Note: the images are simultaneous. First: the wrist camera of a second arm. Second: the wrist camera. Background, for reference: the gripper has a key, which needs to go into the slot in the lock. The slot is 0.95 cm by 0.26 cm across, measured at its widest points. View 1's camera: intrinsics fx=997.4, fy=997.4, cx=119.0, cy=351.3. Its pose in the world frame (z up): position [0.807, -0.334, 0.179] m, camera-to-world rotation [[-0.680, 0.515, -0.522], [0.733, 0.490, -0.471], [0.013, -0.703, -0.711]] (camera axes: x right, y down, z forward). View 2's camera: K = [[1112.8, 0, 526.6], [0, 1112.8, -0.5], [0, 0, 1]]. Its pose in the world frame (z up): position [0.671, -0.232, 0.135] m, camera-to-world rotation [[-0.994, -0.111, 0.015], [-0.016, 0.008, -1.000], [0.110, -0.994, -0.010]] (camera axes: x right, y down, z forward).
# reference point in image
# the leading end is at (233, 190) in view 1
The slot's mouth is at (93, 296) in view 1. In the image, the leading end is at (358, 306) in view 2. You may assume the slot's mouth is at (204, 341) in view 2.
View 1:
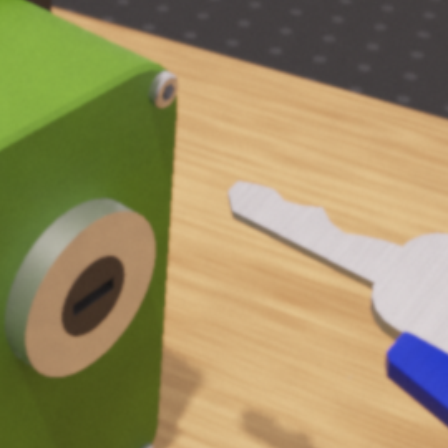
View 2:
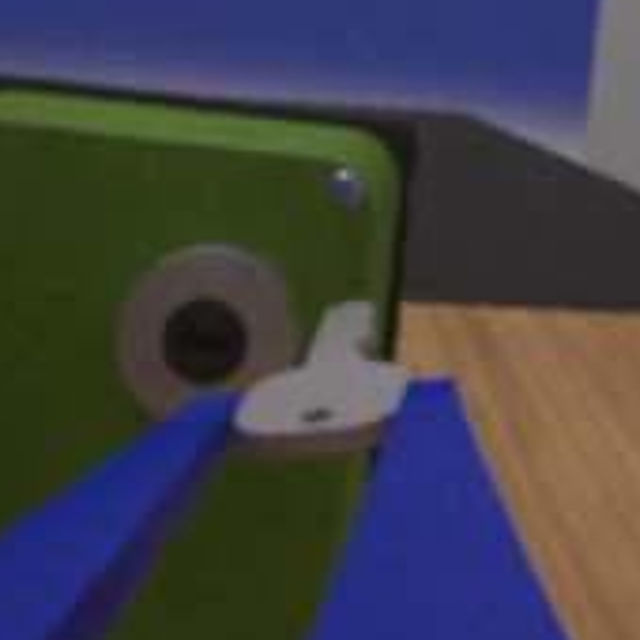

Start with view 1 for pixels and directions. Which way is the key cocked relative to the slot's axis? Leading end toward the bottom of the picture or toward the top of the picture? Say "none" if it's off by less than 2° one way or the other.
none

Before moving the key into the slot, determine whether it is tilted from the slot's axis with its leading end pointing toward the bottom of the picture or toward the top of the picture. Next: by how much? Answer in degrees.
1° down

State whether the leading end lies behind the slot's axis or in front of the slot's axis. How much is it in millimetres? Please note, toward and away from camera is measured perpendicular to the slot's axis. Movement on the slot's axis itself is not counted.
10.1 mm behind

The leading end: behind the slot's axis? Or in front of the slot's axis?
Behind

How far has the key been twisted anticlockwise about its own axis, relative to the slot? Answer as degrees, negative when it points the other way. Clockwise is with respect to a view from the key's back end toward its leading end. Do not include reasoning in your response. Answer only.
+11

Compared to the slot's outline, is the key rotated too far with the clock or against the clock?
against

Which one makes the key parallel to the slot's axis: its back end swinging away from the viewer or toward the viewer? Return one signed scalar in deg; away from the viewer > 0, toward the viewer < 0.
-4

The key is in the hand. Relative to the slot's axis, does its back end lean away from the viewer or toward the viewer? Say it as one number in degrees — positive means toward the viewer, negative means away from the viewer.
-4
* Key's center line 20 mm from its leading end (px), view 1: (338, 242)
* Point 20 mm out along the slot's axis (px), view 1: (188, 357)
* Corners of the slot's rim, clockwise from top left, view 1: (72, 304), (113, 276), (113, 288), (73, 317)
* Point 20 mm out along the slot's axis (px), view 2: (164, 384)
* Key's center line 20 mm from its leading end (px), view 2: (343, 351)
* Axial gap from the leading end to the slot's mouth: 6.9 mm
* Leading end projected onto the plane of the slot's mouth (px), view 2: (365, 295)
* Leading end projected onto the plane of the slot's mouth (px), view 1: (200, 173)
